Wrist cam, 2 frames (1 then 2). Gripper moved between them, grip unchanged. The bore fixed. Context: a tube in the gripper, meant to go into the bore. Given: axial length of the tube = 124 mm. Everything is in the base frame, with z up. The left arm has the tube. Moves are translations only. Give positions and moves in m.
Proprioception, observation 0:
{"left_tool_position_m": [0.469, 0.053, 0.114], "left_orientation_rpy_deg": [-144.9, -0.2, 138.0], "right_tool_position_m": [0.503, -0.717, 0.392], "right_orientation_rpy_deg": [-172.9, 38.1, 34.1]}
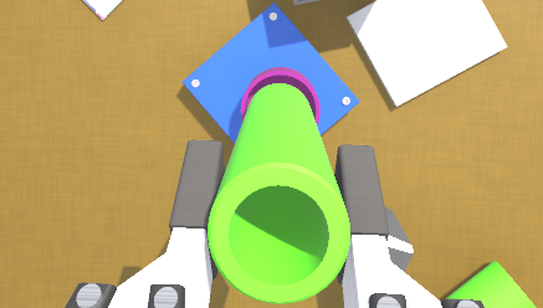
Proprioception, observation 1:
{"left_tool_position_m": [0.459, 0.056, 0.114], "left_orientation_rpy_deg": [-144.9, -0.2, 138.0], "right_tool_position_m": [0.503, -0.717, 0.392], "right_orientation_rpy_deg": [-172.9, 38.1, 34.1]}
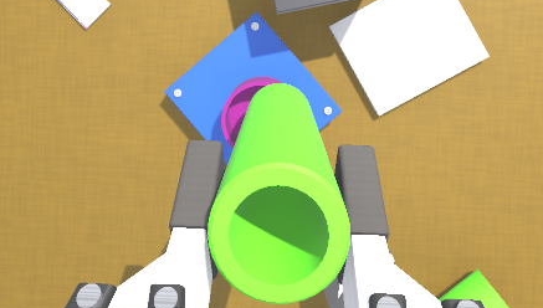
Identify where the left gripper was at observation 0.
[0.469, 0.053, 0.114]
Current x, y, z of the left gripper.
[0.459, 0.056, 0.114]
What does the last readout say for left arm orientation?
[-144.9, -0.2, 138.0]
